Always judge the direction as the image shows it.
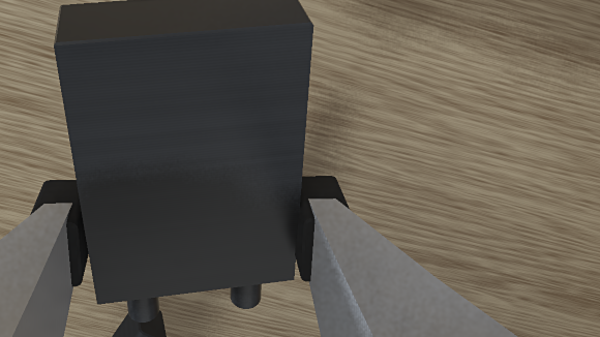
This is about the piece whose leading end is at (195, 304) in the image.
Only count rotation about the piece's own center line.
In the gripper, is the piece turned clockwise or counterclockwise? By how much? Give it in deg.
Counterclockwise, 6 degrees

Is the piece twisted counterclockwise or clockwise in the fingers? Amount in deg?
Counterclockwise, 6 degrees

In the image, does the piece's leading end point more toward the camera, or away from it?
Away
